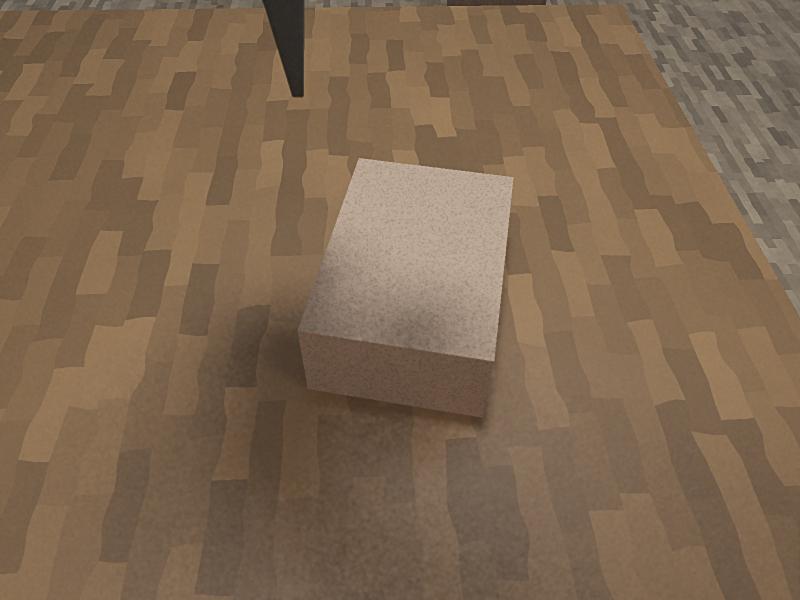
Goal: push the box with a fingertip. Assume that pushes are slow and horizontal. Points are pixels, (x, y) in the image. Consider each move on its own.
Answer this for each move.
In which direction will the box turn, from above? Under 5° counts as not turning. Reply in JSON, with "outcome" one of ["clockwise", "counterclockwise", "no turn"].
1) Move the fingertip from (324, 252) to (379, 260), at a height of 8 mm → {"outcome": "clockwise"}
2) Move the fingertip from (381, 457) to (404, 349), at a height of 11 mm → {"outcome": "no turn"}
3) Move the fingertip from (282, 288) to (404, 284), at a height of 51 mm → {"outcome": "counterclockwise"}
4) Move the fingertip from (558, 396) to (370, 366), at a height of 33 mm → {"outcome": "clockwise"}
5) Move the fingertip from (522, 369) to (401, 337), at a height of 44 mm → {"outcome": "clockwise"}
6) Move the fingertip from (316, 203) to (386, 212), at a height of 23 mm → {"outcome": "clockwise"}
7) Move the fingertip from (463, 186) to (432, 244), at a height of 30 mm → {"outcome": "no turn"}
